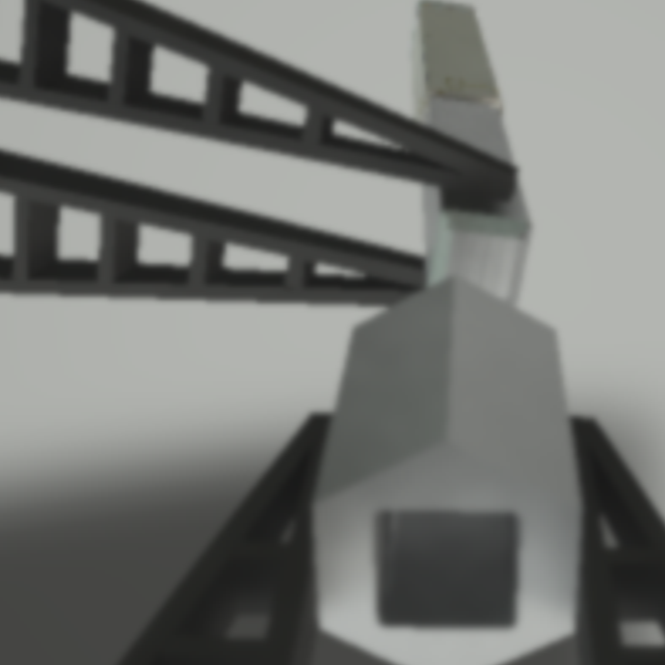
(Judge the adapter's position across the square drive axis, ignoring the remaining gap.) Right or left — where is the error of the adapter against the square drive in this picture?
Left
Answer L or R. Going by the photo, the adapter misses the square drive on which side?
L
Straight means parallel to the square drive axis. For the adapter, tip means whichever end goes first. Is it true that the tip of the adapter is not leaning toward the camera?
Yes
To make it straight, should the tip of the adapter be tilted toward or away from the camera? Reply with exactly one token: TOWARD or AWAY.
TOWARD
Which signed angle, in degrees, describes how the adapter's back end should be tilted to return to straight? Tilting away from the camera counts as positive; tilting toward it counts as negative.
+2°
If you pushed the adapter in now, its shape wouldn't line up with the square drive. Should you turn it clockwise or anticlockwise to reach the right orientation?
Turn it clockwise.
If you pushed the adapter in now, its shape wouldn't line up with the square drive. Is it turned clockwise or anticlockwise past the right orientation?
It's turned anticlockwise past it.
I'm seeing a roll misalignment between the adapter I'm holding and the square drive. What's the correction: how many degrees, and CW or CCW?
8° CW
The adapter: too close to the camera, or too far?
Too far
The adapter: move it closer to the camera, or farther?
Closer
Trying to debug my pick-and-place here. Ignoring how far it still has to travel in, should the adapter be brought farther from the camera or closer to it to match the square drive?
Closer
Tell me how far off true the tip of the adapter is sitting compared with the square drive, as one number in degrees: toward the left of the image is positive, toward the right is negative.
-3°
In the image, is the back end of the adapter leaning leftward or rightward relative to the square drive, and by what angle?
Leftward, 3°
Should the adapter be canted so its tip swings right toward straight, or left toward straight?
Left
